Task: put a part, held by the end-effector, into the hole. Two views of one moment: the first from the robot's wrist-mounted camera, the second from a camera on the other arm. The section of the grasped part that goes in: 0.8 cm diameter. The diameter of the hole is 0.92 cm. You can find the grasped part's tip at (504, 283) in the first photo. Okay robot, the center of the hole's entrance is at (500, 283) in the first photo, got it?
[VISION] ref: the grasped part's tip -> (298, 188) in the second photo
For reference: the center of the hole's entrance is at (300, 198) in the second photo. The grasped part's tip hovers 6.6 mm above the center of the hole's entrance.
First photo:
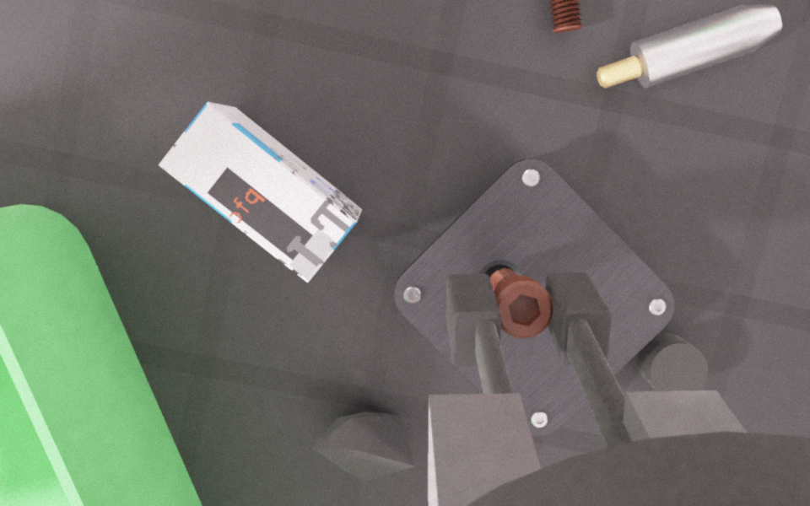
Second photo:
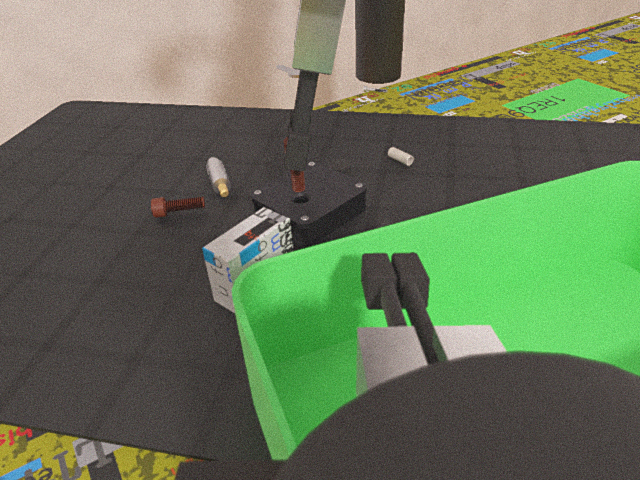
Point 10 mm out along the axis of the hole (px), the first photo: (505, 290)
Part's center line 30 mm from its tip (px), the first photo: (522, 307)
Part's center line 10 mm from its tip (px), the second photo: (297, 174)
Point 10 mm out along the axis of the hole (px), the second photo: (299, 184)
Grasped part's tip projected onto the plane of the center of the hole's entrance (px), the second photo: (299, 198)
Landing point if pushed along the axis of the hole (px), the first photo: (500, 279)

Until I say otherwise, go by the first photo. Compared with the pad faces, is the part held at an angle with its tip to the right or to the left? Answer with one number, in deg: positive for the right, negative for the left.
0

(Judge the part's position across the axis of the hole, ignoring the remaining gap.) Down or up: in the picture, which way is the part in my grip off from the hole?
up

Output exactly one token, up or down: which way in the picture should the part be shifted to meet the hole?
down

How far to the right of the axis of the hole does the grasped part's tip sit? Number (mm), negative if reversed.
0.0
